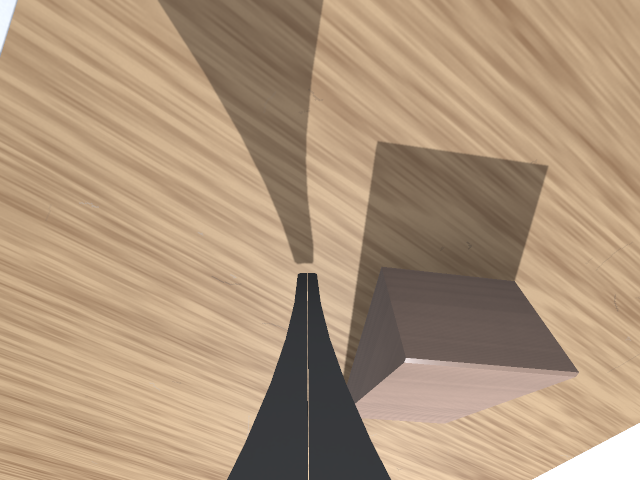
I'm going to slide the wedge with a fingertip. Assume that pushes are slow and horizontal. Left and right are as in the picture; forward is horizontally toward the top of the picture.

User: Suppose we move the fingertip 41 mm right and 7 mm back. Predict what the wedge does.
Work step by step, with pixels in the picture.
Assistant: The push goes from (307, 279) to (416, 291).
In the picture, it goes mostly right.
The center of mass is at (434, 360). Projected to the push's height, it's at (428, 343).
The push's line passes above the center of mass.
Pushing right, above the center of mass, turns it clockwise.
Answer: It slides, and turns clockwise by about 15° (seen from above).
